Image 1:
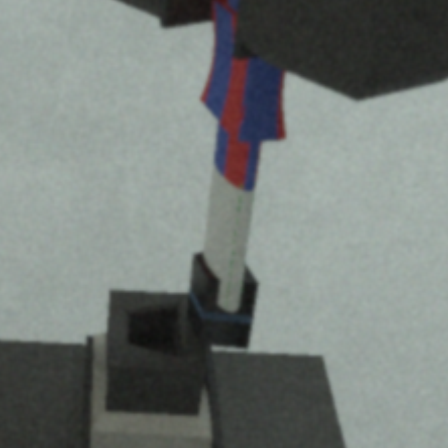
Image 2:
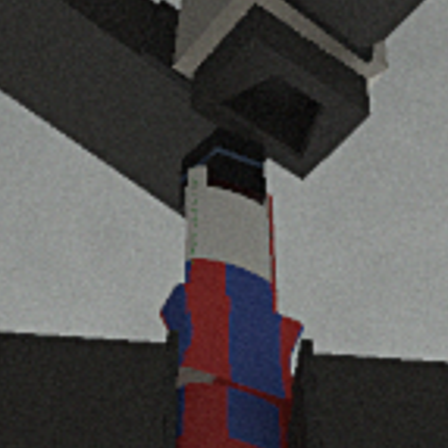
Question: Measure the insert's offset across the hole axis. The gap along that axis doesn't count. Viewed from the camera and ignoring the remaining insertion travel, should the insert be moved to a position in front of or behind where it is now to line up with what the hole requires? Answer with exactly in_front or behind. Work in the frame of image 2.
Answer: in_front
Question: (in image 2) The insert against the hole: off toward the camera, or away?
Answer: away
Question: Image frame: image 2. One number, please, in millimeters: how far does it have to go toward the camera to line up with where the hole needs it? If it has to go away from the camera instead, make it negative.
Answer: +4 mm
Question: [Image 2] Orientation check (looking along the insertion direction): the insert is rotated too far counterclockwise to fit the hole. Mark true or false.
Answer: True
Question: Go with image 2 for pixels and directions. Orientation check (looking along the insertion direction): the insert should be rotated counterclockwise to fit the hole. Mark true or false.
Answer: False
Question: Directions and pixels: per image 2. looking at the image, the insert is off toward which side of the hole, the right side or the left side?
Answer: the left side
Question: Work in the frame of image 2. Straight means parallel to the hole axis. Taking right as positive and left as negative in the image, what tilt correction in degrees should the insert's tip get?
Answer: 2°
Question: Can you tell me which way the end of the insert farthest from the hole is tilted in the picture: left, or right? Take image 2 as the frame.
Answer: Right
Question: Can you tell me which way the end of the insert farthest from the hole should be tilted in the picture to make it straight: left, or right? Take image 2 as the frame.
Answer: Left
